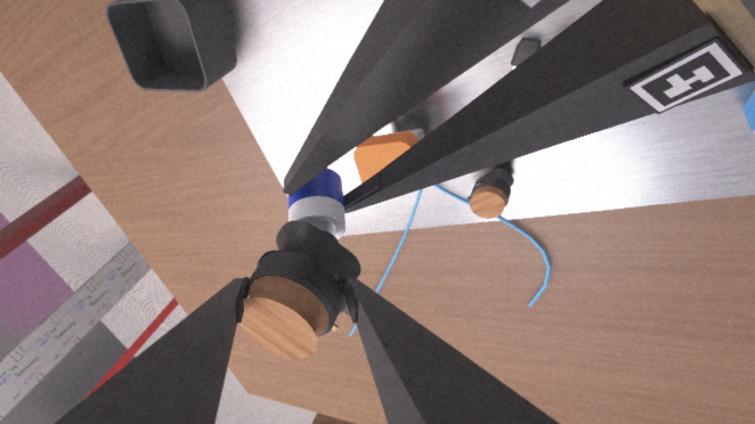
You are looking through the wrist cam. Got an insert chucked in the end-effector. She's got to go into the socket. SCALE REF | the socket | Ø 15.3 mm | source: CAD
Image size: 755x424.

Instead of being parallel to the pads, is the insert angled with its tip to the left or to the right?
Right

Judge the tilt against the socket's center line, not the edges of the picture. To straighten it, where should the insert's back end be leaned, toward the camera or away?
It should be leaned away from the camera.

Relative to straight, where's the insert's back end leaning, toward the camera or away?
It's leaning toward the camera.

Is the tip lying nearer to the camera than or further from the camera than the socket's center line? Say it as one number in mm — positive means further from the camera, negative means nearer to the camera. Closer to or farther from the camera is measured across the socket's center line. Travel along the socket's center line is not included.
1.7

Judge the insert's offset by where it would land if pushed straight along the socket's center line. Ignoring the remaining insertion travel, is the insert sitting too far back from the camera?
Yes.

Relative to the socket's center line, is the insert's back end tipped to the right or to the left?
Left

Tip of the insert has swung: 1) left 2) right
2
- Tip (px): (324, 242)
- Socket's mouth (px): (317, 231)
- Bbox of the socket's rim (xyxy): [298, 221, 336, 240]
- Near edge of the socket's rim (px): (316, 221)
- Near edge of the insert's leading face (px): (326, 231)
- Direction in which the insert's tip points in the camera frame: [0.41, -0.64, 0.65]
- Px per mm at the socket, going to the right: 2.5
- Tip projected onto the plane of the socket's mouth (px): (324, 233)
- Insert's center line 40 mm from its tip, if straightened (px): (329, 340)
